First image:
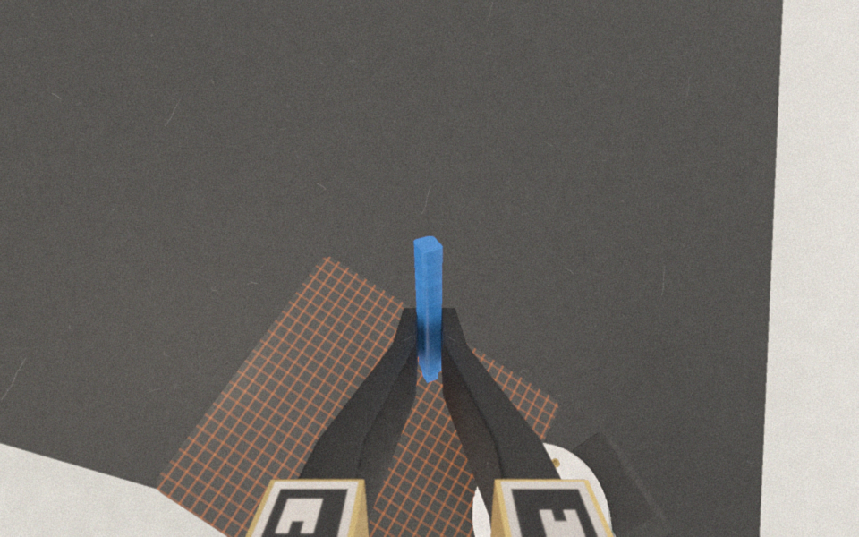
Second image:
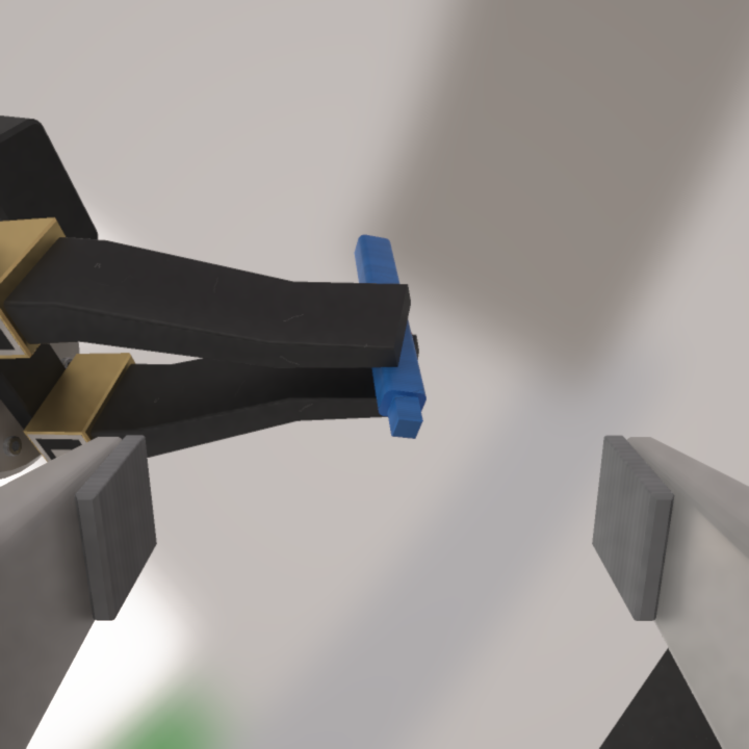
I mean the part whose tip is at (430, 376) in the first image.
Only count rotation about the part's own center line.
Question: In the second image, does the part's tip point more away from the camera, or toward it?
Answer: Toward
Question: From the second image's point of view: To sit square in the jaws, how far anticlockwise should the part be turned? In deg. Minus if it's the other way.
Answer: 25
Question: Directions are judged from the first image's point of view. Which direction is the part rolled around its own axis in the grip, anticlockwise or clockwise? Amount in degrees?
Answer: 25° anticlockwise
